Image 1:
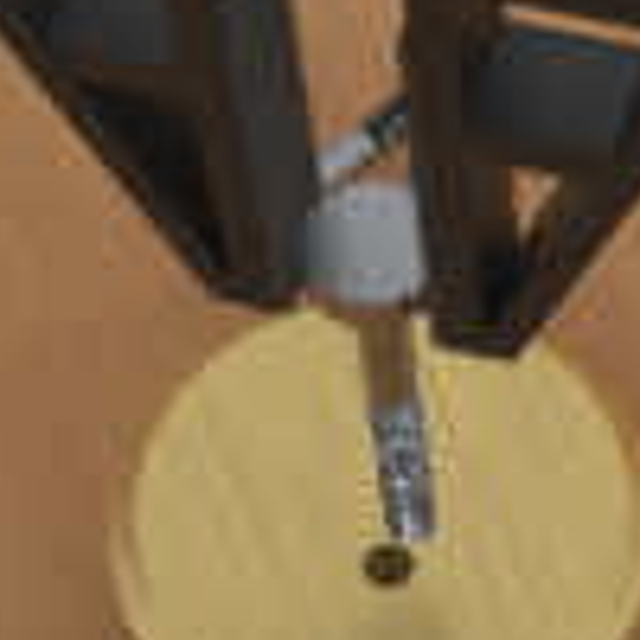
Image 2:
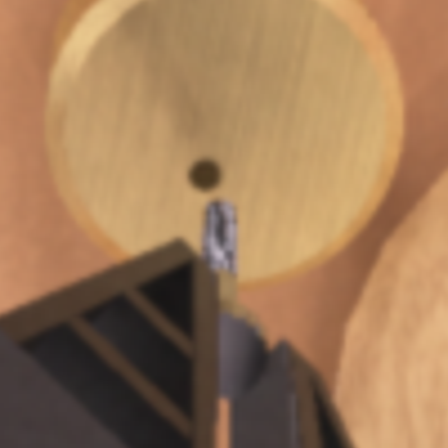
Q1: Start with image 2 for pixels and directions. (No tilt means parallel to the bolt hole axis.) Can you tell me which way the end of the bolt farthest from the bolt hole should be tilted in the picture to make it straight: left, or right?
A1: Right
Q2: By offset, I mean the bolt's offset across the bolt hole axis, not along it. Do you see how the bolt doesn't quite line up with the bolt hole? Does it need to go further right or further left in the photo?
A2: It needs to go further left.
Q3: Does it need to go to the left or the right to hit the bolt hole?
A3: left
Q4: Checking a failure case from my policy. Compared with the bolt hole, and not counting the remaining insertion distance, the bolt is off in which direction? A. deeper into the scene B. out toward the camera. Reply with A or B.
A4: A
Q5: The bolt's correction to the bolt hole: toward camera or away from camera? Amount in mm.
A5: Toward camera, 2 mm.
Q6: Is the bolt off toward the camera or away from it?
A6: away
